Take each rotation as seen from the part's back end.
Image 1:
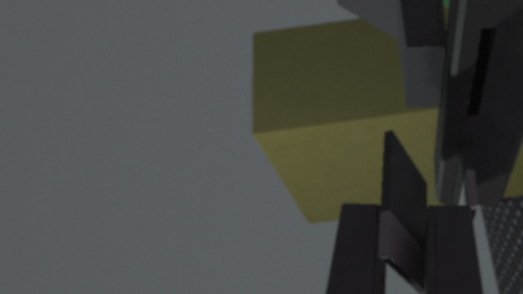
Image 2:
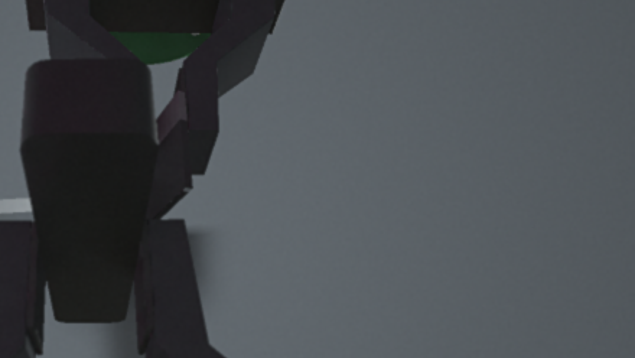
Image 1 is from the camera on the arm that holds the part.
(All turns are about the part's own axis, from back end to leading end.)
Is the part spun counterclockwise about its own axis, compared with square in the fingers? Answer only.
Yes
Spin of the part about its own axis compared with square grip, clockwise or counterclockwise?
Counterclockwise
